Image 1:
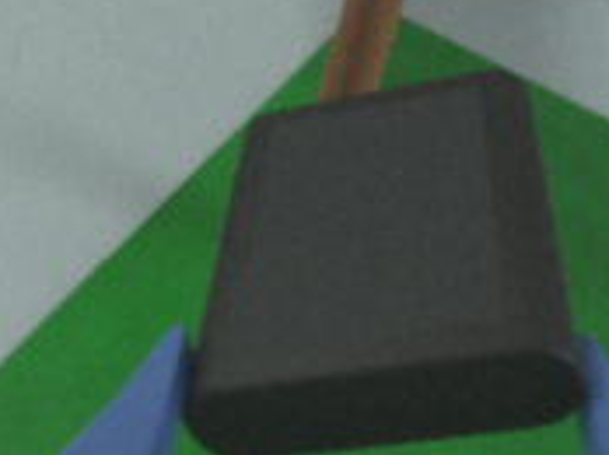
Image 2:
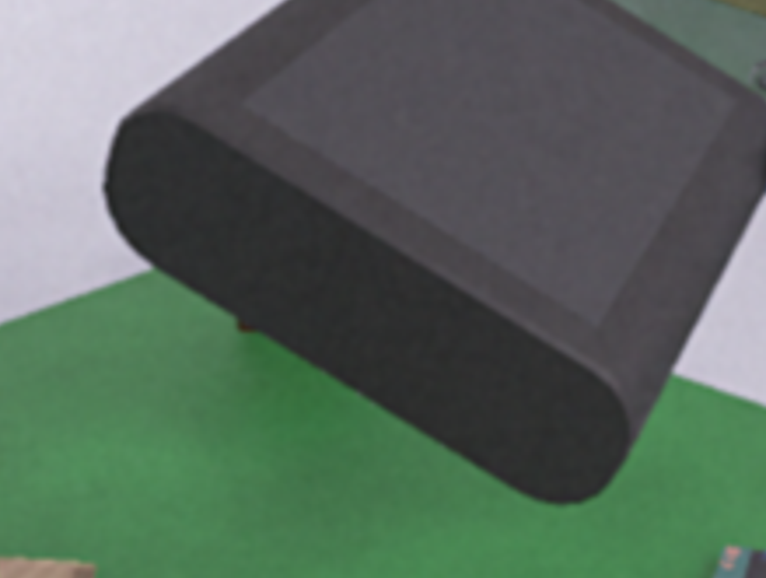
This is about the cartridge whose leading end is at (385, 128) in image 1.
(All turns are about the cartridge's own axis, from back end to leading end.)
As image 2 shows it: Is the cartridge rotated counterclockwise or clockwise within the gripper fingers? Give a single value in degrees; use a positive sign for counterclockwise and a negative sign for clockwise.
-14
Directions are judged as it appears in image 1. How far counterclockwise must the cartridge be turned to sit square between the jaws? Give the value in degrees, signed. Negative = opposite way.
-14
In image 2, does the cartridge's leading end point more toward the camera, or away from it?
Toward
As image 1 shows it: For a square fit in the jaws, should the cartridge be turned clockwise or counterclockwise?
Clockwise
